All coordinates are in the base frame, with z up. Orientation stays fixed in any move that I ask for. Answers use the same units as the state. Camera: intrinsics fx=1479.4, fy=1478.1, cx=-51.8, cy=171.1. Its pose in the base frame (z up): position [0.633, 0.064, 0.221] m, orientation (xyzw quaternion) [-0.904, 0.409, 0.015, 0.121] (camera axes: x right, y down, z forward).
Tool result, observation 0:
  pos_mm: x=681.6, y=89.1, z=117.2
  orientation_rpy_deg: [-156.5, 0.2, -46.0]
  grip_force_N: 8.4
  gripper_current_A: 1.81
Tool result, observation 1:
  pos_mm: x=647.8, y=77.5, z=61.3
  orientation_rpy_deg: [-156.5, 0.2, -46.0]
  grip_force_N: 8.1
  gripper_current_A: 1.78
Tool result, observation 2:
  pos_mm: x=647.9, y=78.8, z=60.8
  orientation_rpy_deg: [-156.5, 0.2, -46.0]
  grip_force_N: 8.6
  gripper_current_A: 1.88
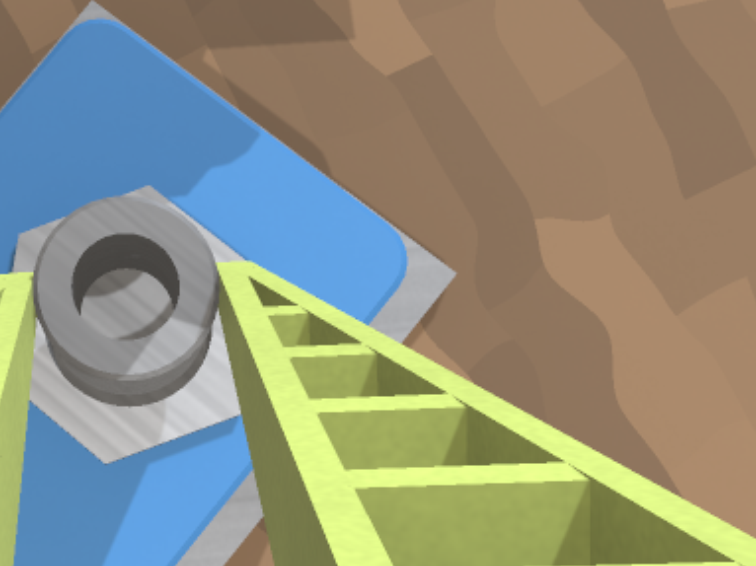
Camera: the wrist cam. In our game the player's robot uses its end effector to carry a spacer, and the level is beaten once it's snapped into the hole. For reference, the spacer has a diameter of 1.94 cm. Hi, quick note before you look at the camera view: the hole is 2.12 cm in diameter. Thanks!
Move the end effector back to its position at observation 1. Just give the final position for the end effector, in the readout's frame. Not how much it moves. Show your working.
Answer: Now at x=647.9, y=78.8, z=60.8
Move by x=-0.1, y=-1.3, z=0.5
x: 647.9 - 0.1 = 647.8
y: 78.8 - 1.3 = 77.5
z: 60.8 + 0.5 = 61.3
So: x=647.8, y=77.5, z=61.3
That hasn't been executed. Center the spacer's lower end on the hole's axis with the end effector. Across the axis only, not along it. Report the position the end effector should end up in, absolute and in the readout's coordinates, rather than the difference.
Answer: x=647.9, y=78.8, z=60.8
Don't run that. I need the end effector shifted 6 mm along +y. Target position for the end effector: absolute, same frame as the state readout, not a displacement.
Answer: x=647.9, y=84.8, z=60.8
